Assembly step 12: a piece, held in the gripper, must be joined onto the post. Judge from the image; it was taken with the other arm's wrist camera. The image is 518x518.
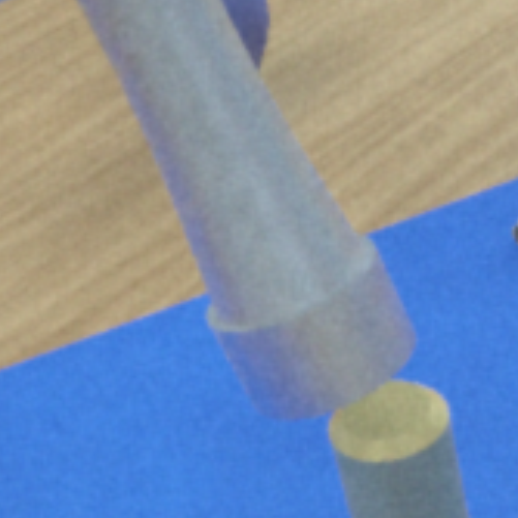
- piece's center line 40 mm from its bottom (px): (190, 80)
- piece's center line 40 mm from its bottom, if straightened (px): (264, 85)
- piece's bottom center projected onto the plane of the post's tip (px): (349, 425)
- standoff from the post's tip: 9.4 mm
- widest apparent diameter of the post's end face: 92 px
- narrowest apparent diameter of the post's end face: 57 px

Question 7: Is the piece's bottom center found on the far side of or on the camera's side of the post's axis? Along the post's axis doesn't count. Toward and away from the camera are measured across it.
camera's side

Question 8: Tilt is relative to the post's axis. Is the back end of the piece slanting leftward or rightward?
It slants leftward.

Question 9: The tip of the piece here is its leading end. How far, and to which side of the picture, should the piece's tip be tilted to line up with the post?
12° to the left

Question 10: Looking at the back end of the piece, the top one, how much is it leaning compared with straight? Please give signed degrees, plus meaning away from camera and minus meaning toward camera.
+11°

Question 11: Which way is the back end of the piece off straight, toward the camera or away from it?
Away from the camera, by 11°.
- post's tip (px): (386, 409)

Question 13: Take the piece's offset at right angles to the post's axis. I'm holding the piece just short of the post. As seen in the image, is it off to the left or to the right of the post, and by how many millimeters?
To the left, 5.1 mm
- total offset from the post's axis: 5.3 mm
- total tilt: 16°
